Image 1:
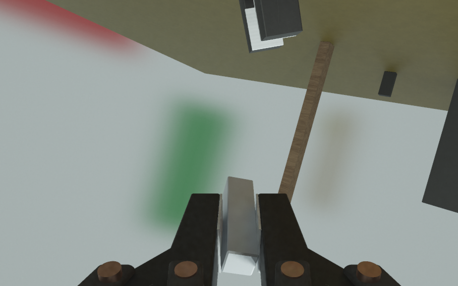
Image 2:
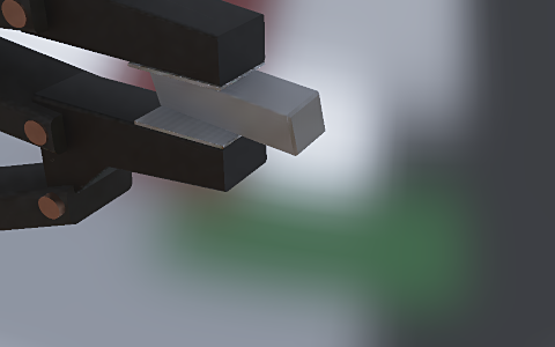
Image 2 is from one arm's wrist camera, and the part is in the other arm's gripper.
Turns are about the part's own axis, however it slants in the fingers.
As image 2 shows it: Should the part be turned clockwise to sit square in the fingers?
Yes

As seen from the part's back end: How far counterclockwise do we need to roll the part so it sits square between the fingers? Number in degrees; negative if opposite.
13

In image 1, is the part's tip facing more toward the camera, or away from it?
Away
